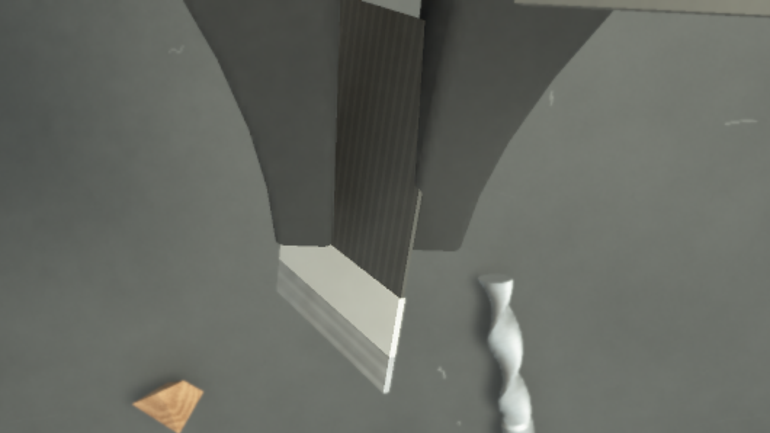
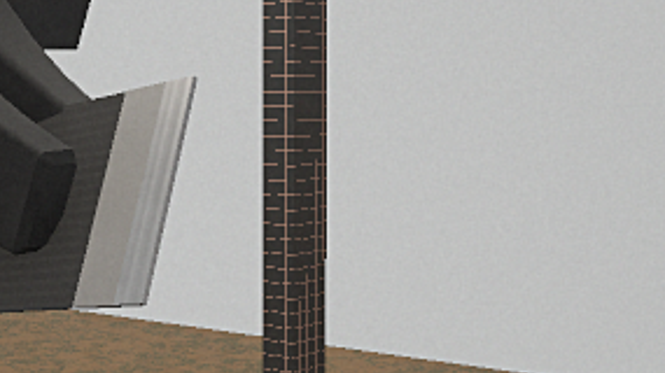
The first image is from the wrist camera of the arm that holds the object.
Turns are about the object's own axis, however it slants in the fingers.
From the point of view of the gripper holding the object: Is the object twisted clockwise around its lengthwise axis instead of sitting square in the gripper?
No
